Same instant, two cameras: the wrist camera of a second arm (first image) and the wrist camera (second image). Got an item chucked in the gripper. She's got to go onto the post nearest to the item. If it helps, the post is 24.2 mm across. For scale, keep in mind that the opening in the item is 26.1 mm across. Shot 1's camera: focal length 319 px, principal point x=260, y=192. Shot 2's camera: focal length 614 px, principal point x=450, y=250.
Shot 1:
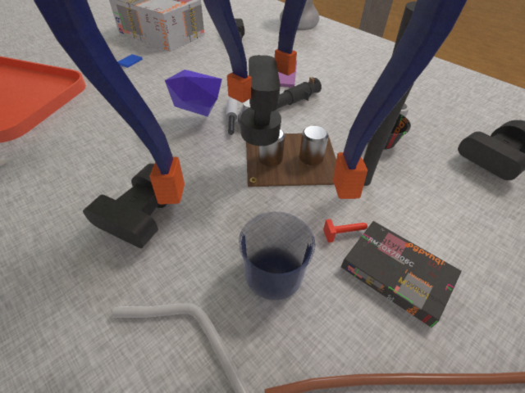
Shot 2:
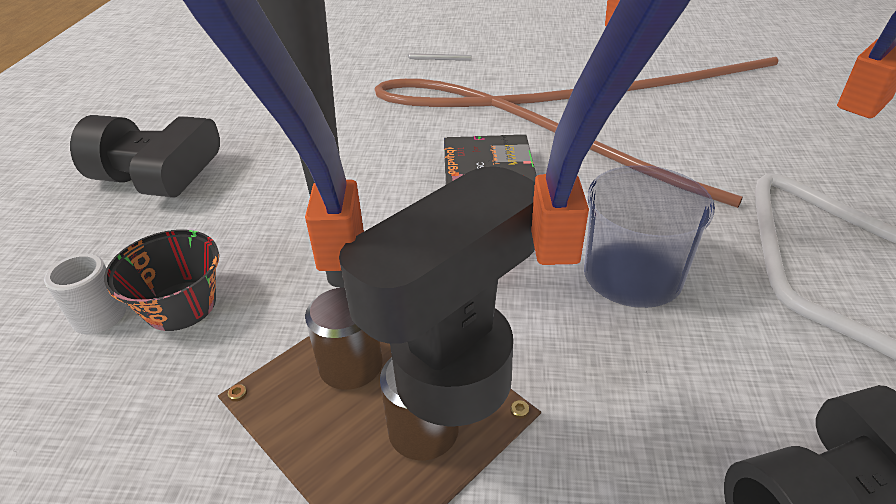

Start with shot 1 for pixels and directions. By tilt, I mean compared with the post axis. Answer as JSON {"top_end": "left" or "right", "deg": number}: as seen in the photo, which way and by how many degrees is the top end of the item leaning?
{"top_end": "right", "deg": 2}
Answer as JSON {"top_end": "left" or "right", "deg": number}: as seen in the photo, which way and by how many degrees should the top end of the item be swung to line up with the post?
{"top_end": "left", "deg": 2}
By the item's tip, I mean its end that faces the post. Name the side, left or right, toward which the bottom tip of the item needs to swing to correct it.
right
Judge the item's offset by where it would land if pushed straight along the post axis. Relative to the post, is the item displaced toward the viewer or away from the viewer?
Toward the viewer
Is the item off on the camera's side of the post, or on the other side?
the camera's side
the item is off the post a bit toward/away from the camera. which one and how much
toward, 6 mm
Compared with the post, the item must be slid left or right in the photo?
Right
